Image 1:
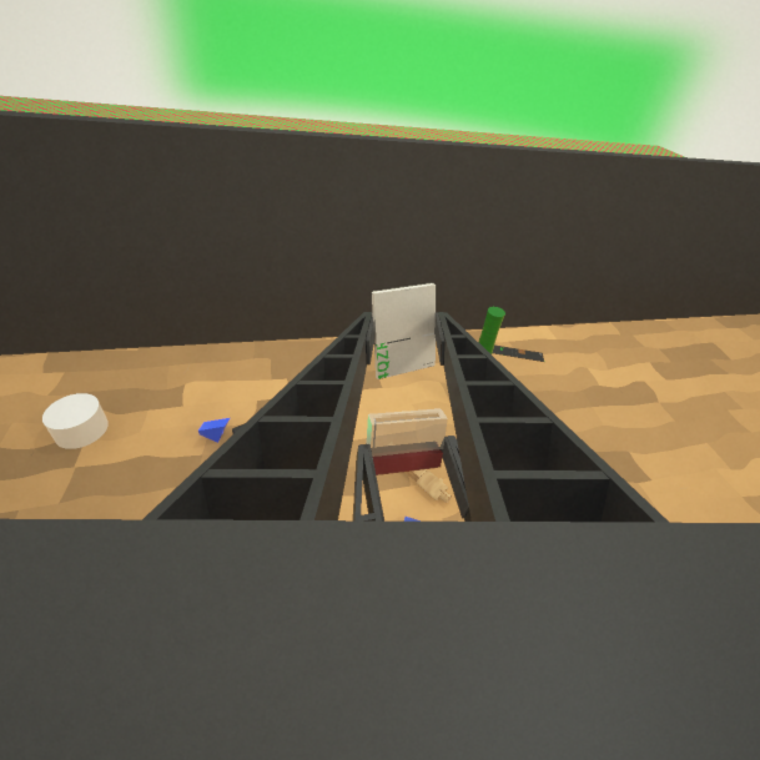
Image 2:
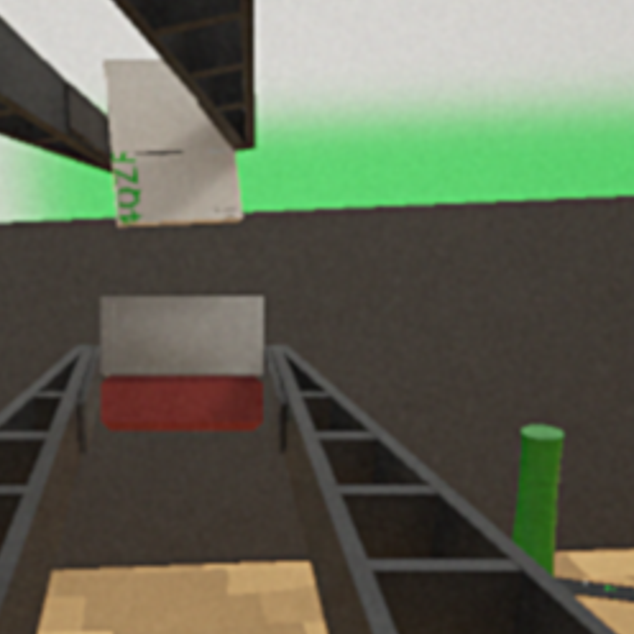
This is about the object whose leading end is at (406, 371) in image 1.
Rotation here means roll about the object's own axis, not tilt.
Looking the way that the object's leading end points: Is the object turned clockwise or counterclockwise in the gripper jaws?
counterclockwise

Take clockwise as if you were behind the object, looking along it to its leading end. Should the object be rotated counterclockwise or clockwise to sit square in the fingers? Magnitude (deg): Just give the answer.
28 degrees clockwise

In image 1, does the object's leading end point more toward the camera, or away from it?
away

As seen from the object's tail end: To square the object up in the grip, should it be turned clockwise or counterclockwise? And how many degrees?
28 degrees clockwise
